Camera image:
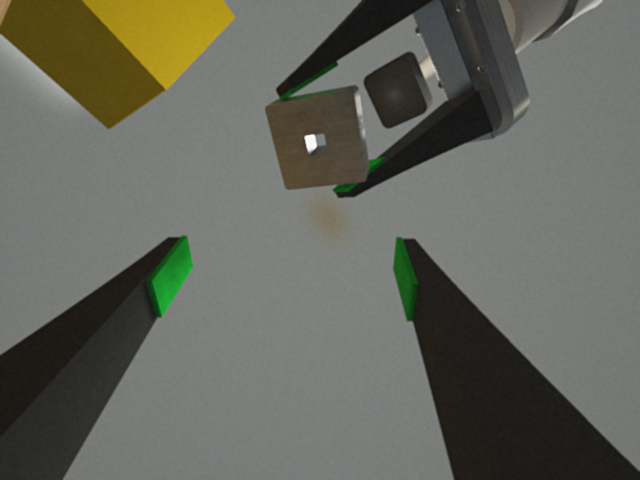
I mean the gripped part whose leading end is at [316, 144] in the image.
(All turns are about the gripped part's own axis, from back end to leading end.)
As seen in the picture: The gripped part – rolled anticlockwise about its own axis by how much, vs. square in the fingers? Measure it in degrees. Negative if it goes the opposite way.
-19

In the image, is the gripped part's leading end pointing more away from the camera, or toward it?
toward
